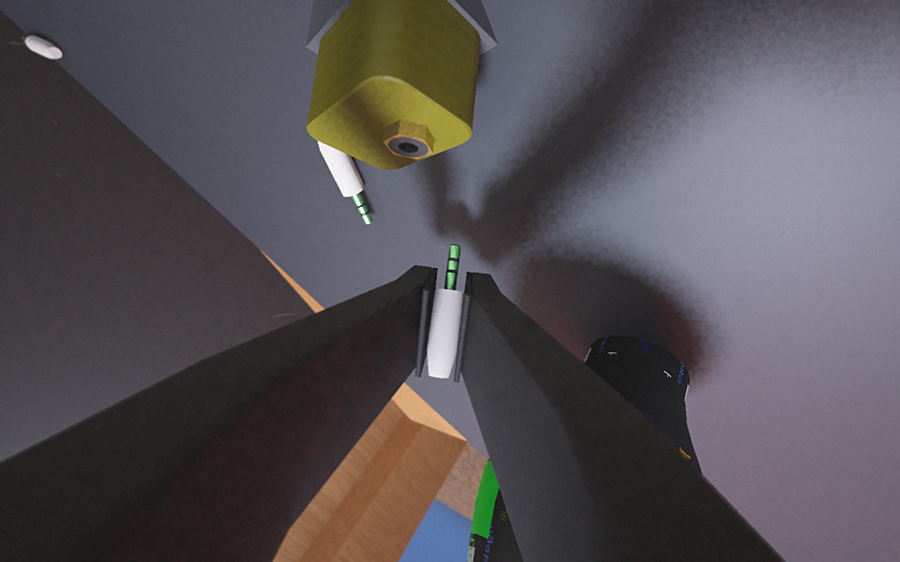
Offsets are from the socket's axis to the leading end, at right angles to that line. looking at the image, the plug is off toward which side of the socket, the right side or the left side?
the right side
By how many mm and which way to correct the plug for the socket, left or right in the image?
14.0 mm left
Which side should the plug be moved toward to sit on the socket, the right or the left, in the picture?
left
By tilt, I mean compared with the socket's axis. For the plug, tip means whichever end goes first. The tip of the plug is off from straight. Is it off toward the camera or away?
away
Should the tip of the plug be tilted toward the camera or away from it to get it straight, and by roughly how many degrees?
Toward the camera, 2°
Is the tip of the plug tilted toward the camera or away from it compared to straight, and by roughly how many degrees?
Away from the camera, 2°
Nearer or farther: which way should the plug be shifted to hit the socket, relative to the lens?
Nearer
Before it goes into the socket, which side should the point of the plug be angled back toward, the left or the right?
It should be angled back toward the left.
